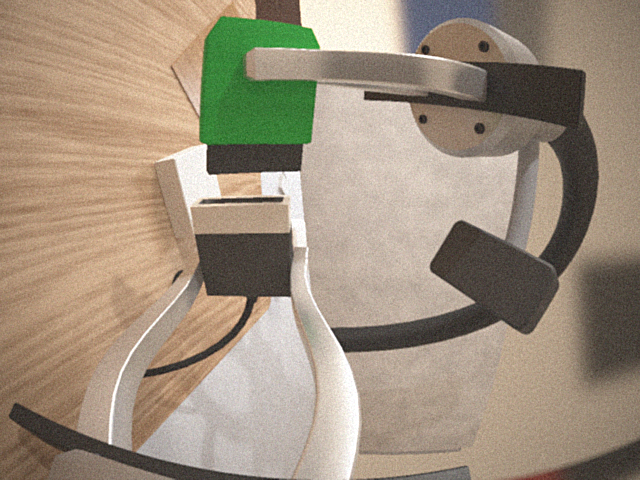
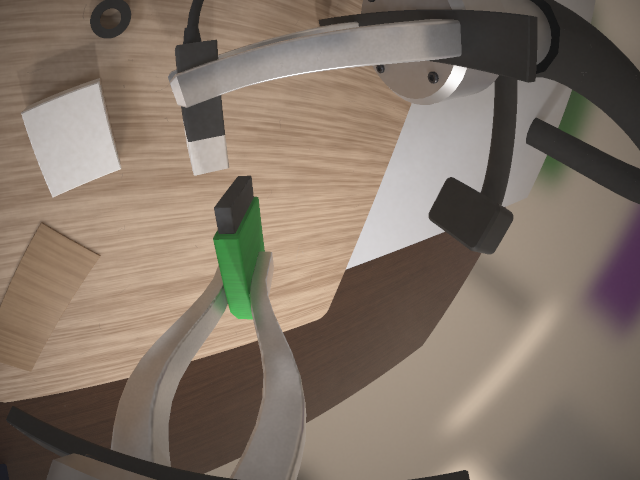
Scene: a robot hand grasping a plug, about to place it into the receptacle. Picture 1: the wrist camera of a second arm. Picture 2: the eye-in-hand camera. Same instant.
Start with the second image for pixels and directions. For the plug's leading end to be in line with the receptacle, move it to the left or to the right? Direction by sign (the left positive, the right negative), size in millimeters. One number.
8.3
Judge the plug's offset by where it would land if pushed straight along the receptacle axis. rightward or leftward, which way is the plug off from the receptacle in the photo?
rightward
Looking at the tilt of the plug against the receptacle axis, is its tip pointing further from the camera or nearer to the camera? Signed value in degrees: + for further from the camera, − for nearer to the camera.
6
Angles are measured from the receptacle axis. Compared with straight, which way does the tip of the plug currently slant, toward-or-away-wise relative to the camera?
Away from the camera
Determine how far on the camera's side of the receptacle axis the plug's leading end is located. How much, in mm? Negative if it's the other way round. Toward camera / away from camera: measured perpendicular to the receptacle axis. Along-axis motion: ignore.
6.6
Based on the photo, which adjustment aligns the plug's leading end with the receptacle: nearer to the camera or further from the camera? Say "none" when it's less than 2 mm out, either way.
Further
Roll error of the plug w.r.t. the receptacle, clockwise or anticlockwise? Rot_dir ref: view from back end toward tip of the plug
Anticlockwise
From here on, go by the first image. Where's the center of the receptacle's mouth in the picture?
(240, 200)
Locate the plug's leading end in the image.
(254, 171)
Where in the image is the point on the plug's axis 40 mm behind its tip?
(263, 44)
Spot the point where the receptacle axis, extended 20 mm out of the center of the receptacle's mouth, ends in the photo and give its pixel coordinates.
(235, 144)
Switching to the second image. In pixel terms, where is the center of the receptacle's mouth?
(205, 154)
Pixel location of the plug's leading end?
(234, 189)
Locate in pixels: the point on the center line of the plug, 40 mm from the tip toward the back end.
(249, 282)
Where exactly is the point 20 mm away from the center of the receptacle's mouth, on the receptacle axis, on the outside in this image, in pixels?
(213, 205)
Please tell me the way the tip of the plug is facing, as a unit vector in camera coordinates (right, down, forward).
[-0.02, -0.87, -0.50]
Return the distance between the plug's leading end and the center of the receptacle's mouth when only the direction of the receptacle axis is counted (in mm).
12.1 mm
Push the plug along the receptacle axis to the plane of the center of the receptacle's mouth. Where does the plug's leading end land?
(230, 156)
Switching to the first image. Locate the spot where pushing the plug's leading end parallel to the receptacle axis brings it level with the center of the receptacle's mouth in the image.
(257, 207)
